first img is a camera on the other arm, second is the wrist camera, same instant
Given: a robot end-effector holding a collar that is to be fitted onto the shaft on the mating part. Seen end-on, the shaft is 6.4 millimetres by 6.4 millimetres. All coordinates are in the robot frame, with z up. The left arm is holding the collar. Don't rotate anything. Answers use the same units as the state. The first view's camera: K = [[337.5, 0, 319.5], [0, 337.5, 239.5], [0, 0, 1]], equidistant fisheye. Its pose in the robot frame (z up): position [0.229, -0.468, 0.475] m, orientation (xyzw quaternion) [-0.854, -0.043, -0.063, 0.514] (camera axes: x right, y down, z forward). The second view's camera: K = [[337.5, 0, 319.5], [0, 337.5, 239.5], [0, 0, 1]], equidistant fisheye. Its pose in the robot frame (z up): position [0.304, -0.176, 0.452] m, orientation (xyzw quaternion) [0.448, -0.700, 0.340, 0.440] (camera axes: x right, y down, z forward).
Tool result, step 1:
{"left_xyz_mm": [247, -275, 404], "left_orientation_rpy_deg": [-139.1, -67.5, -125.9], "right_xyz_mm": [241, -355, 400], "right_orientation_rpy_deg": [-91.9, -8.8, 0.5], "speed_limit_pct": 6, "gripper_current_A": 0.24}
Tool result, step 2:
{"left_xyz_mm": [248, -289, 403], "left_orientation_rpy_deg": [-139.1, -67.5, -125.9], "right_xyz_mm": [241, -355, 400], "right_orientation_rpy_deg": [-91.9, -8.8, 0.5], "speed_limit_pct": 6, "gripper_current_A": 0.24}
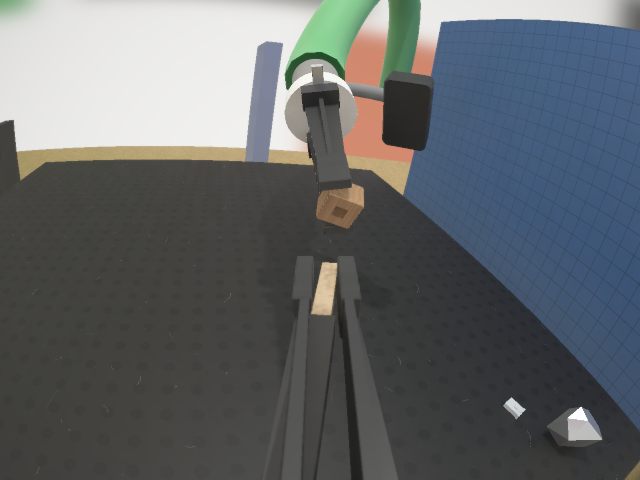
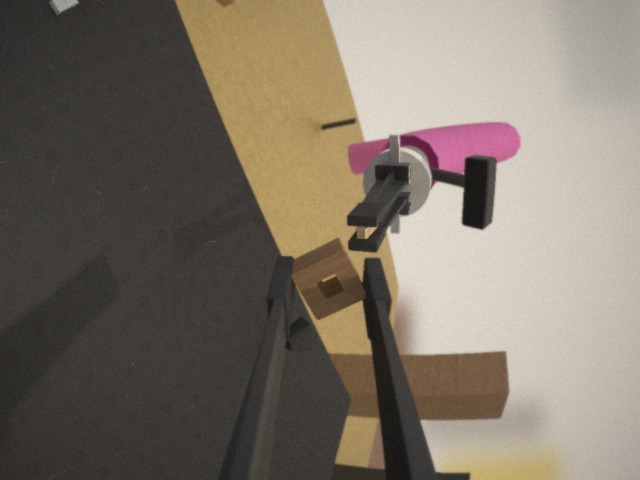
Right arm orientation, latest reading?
[-91.9, -8.8, 0.5]
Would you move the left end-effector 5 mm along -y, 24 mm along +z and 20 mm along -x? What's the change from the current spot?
[-20, -5, 24]
